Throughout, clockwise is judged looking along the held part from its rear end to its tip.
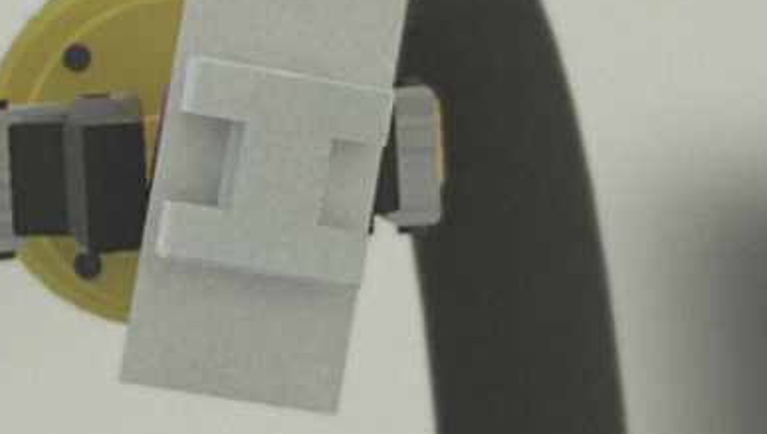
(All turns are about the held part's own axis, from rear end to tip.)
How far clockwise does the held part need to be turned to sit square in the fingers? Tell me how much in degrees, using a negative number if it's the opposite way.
13
